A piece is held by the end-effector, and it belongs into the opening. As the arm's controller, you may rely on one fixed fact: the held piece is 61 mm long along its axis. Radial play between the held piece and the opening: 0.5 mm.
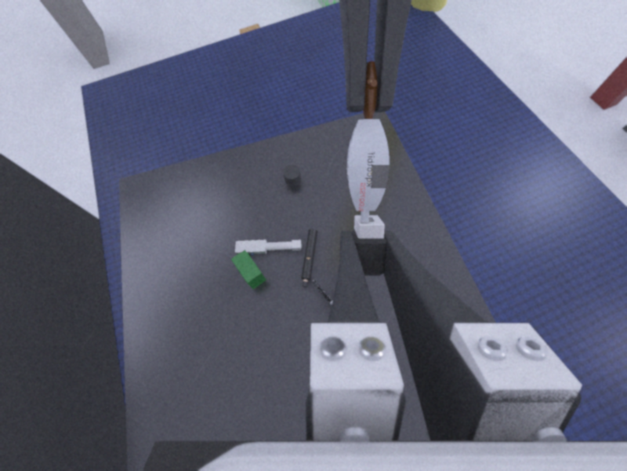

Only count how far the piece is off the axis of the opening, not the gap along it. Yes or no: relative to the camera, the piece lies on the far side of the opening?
No
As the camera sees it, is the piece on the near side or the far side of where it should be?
the near side
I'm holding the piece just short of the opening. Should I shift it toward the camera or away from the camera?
I should shift it away from the camera.
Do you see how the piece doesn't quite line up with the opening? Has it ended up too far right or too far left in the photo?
It's ended up too far left.
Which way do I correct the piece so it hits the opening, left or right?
right
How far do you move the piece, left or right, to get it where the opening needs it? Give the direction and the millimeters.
1.9 mm right
